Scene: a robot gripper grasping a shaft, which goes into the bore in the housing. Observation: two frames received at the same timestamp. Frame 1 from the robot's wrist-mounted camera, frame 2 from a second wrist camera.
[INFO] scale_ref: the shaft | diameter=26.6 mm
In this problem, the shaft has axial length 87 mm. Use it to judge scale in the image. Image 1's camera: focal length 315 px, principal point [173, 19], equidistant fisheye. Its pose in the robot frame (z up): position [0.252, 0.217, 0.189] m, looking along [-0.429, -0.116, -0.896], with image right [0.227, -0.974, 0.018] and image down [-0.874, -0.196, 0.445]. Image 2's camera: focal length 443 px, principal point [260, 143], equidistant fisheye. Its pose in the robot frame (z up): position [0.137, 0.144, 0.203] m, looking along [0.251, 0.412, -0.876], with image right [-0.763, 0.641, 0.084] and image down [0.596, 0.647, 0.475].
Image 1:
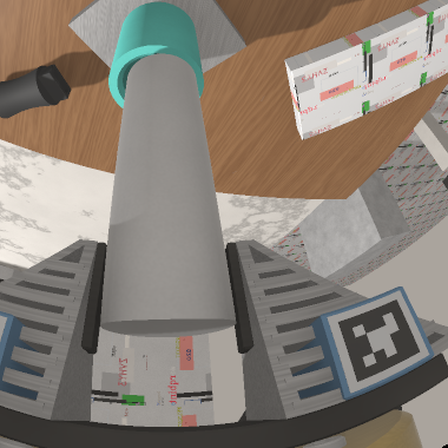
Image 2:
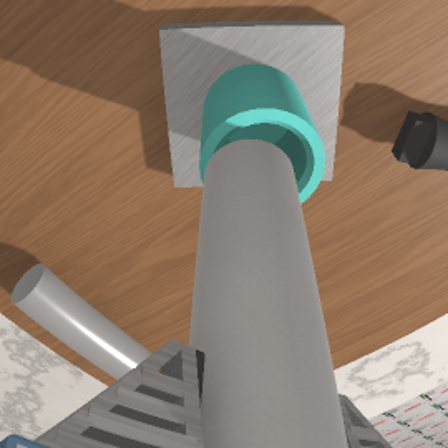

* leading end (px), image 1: [161, 83]
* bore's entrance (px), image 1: [156, 86]
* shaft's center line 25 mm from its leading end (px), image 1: [162, 129]
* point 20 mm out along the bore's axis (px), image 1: [154, 121]
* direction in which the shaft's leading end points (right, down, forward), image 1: [-0.04, -0.42, 0.91]
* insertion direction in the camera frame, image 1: [-0.02, -0.44, 0.90]
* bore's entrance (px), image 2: [263, 166]
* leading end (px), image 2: [249, 178]
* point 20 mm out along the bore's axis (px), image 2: [269, 206]
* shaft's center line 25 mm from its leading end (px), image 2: [252, 233]
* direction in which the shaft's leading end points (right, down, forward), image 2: [-0.05, -0.49, 0.87]
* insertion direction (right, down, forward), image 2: [-0.08, -0.48, 0.88]
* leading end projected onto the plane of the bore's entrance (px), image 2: [248, 172]
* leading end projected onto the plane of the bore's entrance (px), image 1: [161, 77]
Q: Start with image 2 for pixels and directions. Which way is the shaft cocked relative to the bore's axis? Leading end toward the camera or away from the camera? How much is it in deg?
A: 0°
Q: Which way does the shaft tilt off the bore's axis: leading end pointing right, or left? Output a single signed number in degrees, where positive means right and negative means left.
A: 2
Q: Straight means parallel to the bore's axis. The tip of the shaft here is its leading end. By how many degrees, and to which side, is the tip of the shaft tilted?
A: 2° to the right
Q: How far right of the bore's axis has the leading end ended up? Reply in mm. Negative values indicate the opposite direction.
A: -4.5
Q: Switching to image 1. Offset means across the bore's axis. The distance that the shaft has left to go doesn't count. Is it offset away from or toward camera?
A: Toward
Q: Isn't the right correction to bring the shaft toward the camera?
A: No
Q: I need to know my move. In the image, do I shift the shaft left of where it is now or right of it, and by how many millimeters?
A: Left of it, 2.2 mm
